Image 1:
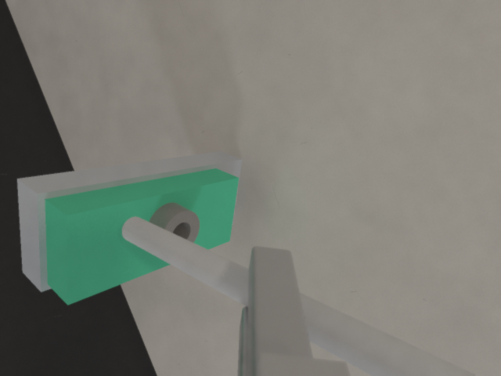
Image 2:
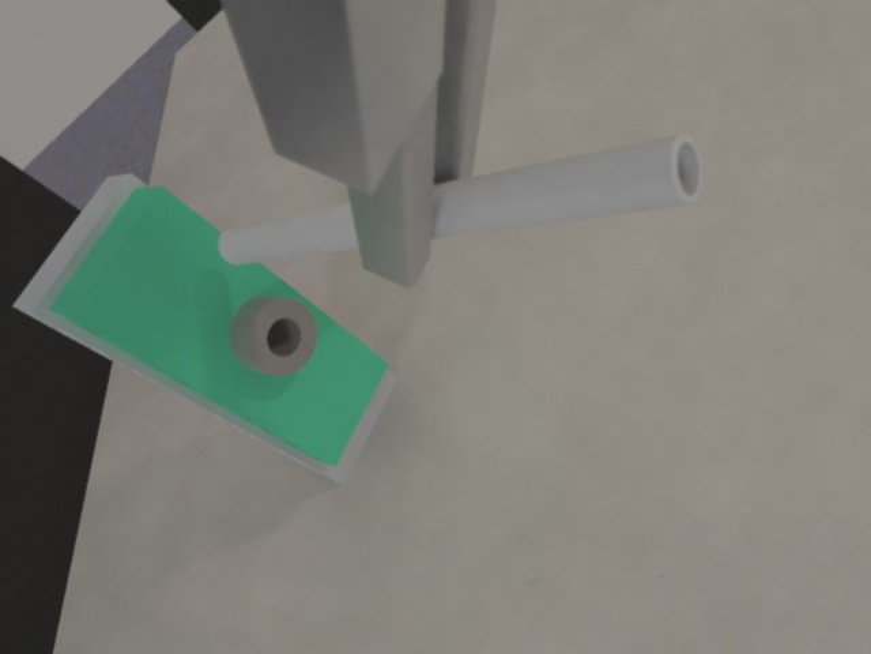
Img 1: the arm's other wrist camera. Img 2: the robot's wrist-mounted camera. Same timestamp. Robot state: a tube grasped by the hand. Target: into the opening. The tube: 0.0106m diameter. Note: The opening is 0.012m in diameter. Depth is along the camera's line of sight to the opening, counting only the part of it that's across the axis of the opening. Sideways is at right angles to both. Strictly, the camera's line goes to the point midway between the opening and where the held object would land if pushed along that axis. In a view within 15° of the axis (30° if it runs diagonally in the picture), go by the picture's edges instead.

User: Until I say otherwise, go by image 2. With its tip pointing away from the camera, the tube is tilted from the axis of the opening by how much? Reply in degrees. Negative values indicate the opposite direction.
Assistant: -1

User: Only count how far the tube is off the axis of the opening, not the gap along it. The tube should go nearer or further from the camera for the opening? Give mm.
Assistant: Further, 22 mm.

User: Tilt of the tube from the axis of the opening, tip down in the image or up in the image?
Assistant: down

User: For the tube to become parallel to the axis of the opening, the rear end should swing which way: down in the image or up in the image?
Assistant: down
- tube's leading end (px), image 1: x=133, y=228
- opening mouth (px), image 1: x=181, y=233
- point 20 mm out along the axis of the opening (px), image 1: x=209, y=250
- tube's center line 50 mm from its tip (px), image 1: x=215, y=270
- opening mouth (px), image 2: x=284, y=337
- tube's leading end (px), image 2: x=235, y=245
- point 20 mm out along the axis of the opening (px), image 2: x=322, y=346
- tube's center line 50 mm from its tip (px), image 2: x=350, y=226
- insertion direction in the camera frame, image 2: [-0.70, -0.11, 0.71]
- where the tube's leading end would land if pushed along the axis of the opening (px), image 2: x=229, y=245
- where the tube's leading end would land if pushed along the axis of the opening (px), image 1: x=128, y=225
